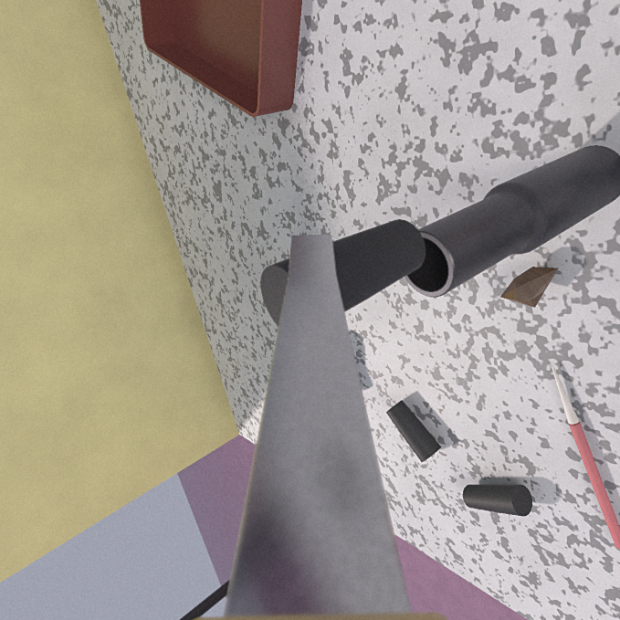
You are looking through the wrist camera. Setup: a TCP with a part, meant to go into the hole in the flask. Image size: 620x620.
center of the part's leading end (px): [403, 245]
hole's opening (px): [424, 265]
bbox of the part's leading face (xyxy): [383, 219, 425, 270]
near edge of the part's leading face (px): [421, 235]
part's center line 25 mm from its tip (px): [340, 275]
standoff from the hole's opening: 10.0 mm
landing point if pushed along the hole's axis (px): [426, 235]
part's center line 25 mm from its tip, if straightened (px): [340, 275]
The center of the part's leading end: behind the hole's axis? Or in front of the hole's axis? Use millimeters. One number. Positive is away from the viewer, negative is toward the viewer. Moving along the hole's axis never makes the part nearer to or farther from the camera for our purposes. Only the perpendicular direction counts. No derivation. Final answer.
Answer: -6.0
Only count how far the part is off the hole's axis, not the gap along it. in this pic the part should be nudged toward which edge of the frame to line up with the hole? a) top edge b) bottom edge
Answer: b
